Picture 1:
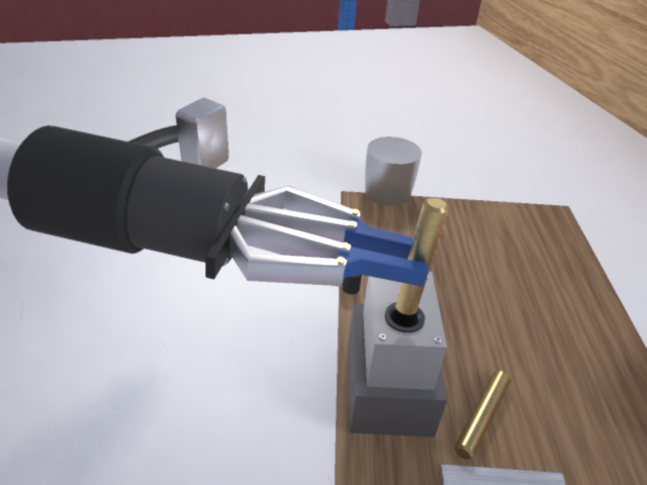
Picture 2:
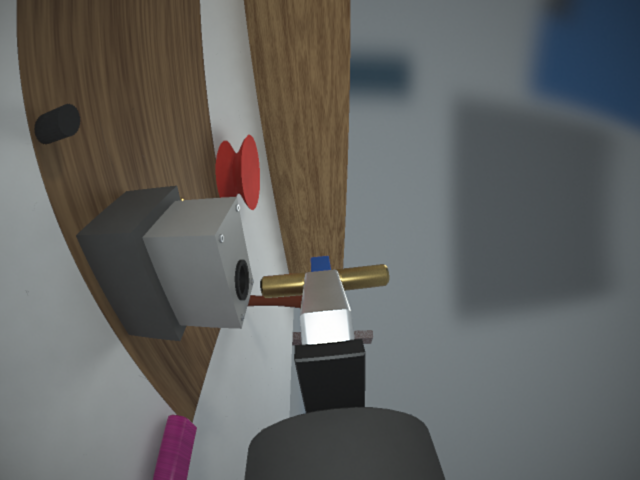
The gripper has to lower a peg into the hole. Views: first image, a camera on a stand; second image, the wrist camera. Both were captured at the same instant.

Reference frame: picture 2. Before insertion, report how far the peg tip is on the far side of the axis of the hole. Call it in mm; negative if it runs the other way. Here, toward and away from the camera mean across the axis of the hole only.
2
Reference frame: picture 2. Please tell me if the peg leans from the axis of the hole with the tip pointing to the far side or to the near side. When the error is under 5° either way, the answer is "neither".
neither
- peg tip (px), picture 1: [405, 308]
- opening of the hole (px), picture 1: [405, 315]
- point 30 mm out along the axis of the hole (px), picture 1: [411, 284]
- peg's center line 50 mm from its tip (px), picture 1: [422, 250]
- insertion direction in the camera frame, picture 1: [-0.05, 0.77, 0.63]
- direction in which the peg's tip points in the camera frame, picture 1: [-0.12, 0.80, 0.59]
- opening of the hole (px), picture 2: [244, 279]
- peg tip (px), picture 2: [261, 287]
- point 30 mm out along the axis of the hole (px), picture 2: [287, 279]
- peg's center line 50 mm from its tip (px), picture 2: [335, 280]
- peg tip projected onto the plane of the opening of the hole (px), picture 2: [244, 287]
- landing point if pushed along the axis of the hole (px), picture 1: [403, 320]
